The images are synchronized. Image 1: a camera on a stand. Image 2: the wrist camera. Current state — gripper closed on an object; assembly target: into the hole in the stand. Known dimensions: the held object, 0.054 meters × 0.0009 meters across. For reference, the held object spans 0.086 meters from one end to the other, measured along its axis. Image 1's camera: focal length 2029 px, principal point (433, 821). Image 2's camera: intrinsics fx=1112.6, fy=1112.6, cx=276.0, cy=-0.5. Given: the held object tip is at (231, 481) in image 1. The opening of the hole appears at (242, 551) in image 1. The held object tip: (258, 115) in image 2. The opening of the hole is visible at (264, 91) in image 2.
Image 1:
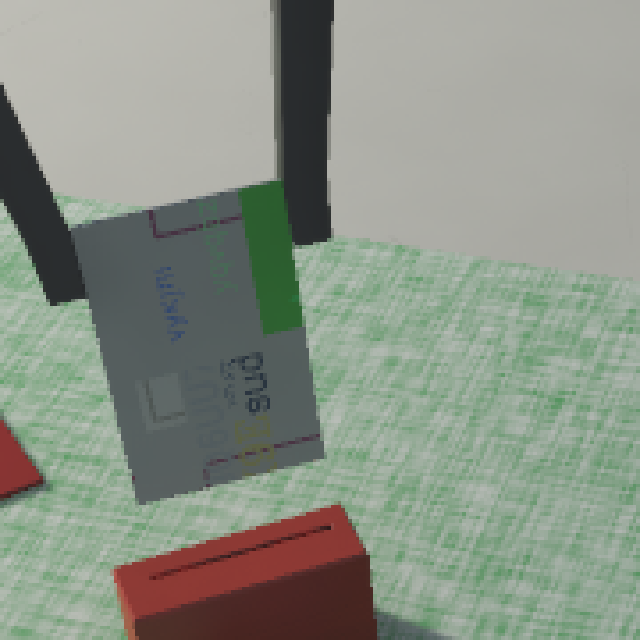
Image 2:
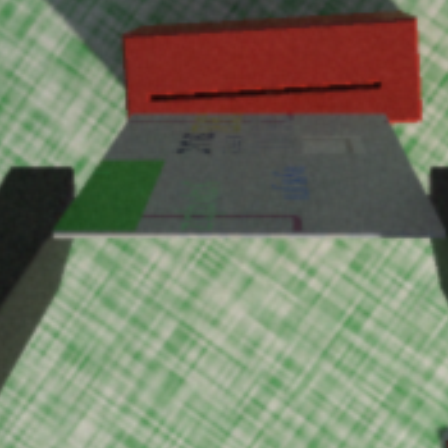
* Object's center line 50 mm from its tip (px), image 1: (201, 327)
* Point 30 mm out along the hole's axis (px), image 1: (228, 469)
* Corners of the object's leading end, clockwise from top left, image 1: (142, 503), (319, 458), (320, 460), (142, 505)
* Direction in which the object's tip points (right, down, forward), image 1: [0.09, 0.68, 0.73]
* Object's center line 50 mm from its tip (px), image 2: (254, 171)
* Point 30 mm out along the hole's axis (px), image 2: (260, 107)
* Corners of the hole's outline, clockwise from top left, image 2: (153, 95), (375, 82), (375, 88), (153, 100)
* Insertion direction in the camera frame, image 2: [0.02, -0.03, 1.00]
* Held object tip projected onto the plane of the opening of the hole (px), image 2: (262, 101)
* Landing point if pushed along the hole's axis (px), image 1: (242, 545)

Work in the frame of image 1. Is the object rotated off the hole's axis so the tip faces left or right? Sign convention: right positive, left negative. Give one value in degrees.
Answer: 1

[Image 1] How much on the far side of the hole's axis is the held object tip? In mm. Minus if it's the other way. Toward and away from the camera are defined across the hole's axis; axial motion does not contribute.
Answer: 2.4

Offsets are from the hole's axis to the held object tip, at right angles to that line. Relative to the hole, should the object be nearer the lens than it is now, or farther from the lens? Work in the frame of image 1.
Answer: Nearer

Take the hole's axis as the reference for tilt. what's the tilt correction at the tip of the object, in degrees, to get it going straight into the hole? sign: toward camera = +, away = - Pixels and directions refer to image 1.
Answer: -3°

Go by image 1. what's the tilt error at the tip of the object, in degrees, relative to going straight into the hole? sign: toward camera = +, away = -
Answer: +3°

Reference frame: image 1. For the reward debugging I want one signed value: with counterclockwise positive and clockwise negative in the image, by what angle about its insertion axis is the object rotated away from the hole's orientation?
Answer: -3°

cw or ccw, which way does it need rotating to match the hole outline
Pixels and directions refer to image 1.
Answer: ccw

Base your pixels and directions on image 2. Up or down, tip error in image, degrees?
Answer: Up 3°

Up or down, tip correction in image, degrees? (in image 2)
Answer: Down 3°
